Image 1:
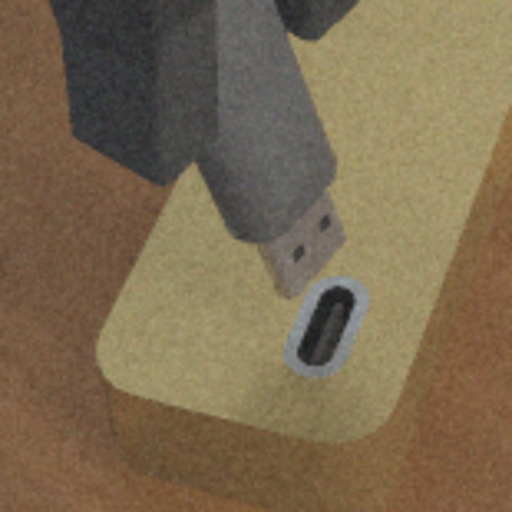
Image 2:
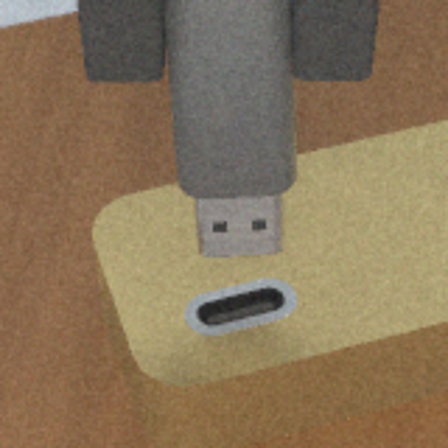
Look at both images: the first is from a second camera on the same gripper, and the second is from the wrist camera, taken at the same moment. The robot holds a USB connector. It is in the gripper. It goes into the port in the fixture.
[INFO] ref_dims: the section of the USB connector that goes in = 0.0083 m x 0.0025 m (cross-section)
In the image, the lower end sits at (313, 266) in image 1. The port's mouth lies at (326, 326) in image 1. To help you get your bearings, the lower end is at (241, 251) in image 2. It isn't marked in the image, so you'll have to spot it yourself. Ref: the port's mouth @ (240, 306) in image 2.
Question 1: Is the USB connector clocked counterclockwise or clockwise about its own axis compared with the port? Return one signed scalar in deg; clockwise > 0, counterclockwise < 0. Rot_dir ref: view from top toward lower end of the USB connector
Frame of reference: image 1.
17.3
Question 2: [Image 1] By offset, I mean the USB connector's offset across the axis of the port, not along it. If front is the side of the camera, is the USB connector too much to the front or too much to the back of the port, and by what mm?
Too much to the back, 0.9 mm.
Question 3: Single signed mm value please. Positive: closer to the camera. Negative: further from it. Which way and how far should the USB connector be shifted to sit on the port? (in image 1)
0.9
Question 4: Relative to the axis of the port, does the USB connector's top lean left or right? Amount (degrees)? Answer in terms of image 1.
left, 17.1°
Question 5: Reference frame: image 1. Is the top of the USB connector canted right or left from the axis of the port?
left
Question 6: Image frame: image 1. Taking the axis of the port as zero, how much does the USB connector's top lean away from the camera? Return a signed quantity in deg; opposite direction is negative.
10.0
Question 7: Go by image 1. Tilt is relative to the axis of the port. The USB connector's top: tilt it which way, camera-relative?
Toward the camera.
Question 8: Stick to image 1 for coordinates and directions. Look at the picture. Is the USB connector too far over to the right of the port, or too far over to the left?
left
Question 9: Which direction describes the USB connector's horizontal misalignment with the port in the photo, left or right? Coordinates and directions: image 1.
Left
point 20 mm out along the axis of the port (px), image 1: (322, 155)
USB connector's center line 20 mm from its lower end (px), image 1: (226, 65)
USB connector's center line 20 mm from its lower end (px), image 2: (229, 49)
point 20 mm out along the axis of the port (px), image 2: (239, 159)
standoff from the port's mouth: 6.6 mm
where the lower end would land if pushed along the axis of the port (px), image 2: (242, 296)
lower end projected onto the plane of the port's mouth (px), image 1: (315, 318)
